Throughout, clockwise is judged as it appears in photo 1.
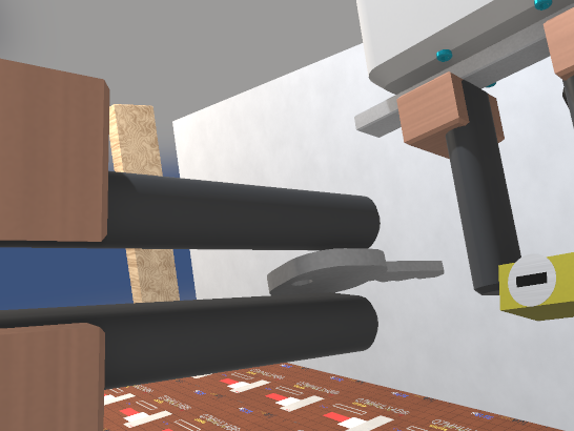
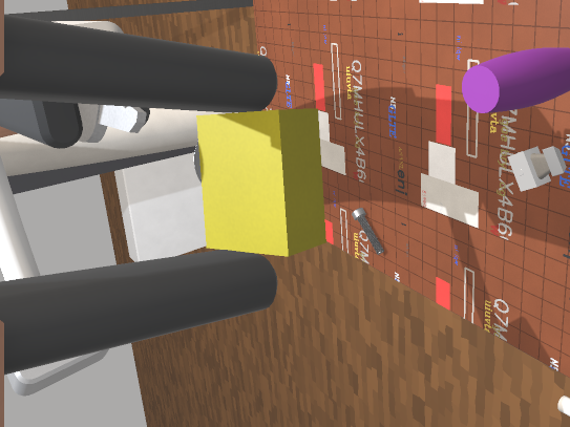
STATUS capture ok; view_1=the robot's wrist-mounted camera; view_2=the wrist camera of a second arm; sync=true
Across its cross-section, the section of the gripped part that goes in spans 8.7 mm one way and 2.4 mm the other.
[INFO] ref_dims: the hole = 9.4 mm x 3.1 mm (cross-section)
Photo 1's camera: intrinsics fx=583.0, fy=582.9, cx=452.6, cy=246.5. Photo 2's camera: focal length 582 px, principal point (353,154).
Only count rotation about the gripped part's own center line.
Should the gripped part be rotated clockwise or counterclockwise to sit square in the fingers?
Clockwise
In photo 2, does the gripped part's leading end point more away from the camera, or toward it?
Toward
